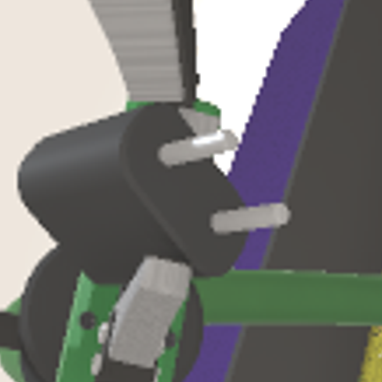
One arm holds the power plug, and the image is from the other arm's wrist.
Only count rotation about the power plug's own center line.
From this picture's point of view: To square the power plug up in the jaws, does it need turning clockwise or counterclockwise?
counterclockwise
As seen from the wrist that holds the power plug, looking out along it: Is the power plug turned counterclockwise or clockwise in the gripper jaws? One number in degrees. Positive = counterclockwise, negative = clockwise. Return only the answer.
23
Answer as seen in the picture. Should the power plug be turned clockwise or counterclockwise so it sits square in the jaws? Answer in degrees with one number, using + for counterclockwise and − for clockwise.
23
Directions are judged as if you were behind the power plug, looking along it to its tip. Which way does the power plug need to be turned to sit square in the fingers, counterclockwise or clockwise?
clockwise
